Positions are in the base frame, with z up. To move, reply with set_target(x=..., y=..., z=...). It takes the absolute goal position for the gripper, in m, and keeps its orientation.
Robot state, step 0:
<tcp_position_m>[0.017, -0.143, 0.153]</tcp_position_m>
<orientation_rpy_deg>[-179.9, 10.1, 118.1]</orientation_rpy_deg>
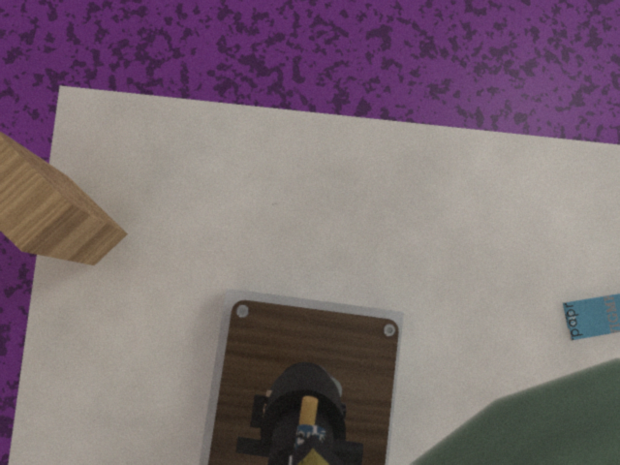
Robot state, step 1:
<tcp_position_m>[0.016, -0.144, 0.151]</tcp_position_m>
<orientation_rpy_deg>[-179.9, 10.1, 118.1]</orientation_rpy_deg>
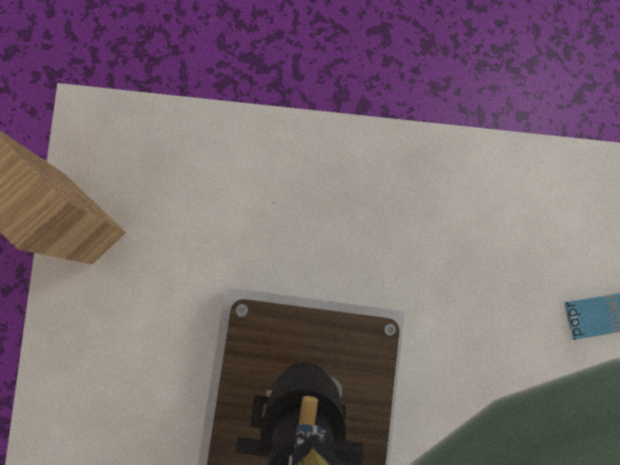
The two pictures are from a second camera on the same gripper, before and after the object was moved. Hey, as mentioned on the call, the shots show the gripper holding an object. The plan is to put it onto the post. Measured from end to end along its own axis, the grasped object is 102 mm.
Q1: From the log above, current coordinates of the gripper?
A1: [0.016, -0.144, 0.151]
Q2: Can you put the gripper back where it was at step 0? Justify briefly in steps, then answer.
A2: Now at [0.016, -0.144, 0.151]
Move by [0.001, 0.001, 0.002]
x: 0.016 + 0.001 = 0.017
y: -0.144 + 0.001 = -0.143
z: 0.151 + 0.002 = 0.153
So: set_target(x=0.017, y=-0.143, z=0.153)
